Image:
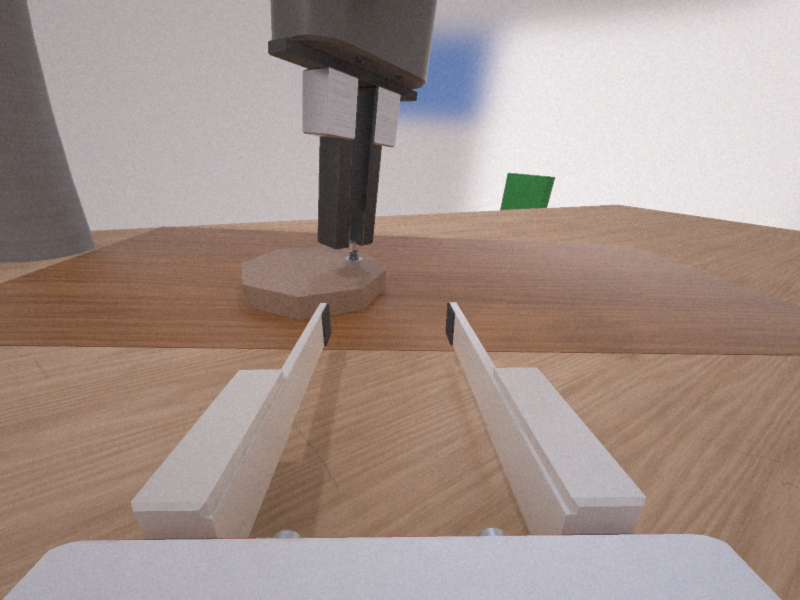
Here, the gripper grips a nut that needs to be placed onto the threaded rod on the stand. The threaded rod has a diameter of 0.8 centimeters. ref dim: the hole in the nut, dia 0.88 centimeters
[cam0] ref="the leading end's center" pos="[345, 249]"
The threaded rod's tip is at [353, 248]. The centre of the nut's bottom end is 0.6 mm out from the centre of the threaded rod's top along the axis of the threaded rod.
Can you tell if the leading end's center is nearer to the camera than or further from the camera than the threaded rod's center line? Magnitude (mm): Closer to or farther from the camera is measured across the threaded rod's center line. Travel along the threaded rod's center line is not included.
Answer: Can't tell exactly from this view: probably between 9.0 mm nearer and 3.0 mm further. I'd look again from closer, or from another side.

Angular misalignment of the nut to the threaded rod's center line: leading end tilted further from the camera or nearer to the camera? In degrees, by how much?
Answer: nearer, 1°

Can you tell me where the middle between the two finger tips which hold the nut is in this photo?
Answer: [346, 243]

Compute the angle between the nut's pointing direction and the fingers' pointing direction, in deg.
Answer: 0°

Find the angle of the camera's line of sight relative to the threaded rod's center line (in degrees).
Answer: 74°

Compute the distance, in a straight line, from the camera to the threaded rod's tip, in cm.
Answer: 24.5 cm

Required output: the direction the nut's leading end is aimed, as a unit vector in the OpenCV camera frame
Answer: [-0.12, 0.91, 0.40]

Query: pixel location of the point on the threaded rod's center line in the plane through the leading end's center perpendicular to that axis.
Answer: [353, 247]

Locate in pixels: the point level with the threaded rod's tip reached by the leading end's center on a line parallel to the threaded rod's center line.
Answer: [345, 250]
